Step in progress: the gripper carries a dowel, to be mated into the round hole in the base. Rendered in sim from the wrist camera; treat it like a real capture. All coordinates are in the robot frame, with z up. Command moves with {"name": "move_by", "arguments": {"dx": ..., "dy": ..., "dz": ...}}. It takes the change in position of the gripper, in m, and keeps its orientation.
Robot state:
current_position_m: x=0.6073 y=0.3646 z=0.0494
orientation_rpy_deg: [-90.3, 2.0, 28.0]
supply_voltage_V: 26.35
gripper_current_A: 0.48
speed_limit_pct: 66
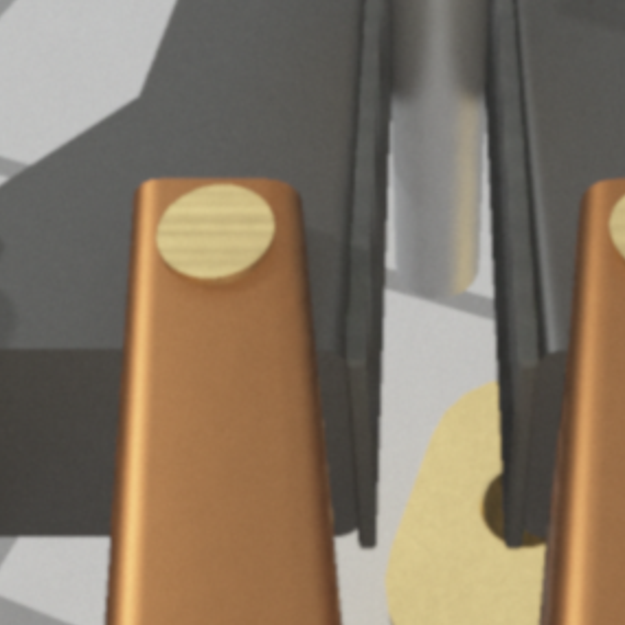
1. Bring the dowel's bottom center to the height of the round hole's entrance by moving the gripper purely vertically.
{"name": "move_by", "arguments": {"dx": 0.0000, "dy": 0.0000, "dz": -0.0387}}

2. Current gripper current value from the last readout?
0.48 A
